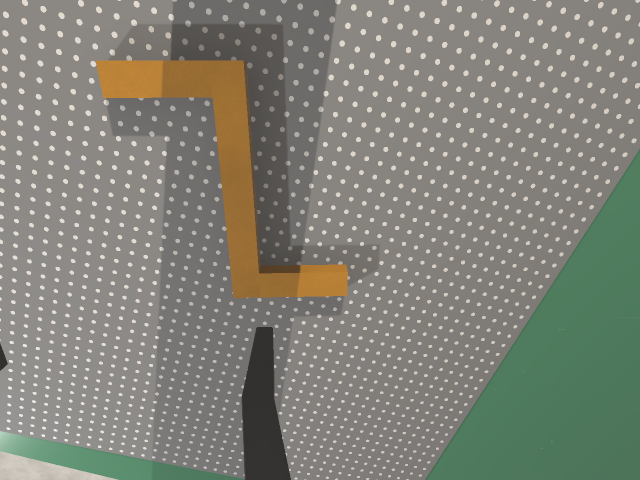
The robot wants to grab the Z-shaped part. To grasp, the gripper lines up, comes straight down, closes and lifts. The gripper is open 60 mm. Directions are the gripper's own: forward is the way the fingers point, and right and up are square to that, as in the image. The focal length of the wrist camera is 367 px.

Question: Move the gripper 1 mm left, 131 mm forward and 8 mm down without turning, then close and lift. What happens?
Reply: It's held firmly, and lifts cleanly.
